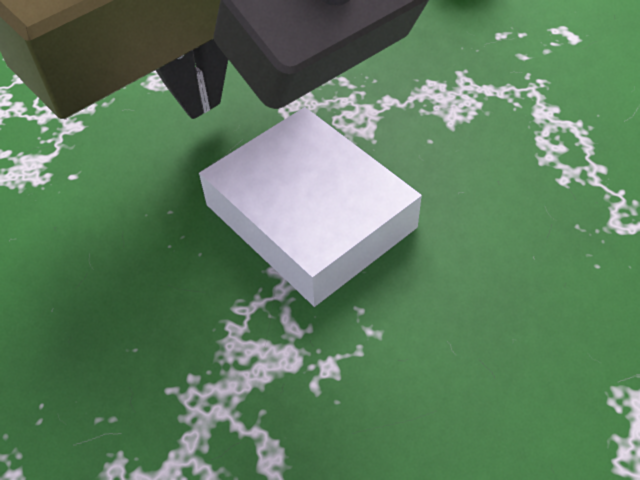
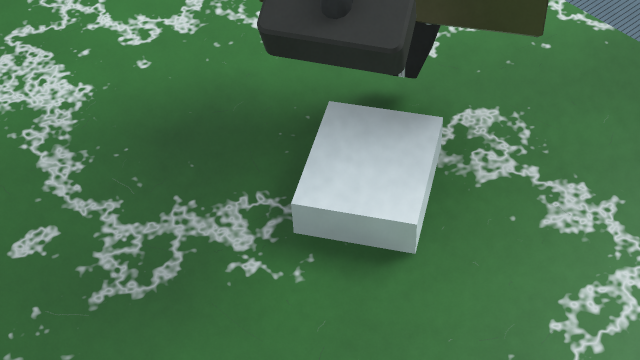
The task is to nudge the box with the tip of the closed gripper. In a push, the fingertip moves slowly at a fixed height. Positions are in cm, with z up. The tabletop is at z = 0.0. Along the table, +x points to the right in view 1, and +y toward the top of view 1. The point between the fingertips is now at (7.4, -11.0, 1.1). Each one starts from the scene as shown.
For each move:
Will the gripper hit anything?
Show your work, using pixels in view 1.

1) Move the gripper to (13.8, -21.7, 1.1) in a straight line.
Path of the gripper's tip: (204, 110) to (328, 276)
Height above the table: 1.1 cm to 1.1 cm
After 4.3 cm, a finger hits the box at (224, 158).
Answer: Yes

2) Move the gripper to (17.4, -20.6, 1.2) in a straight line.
Path of the gripper's tip: (204, 110) to (408, 253)
Height above the table: 1.1 cm to 1.2 cm
After 4.2 cm, a finger hits the box at (242, 145).
Answer: Yes
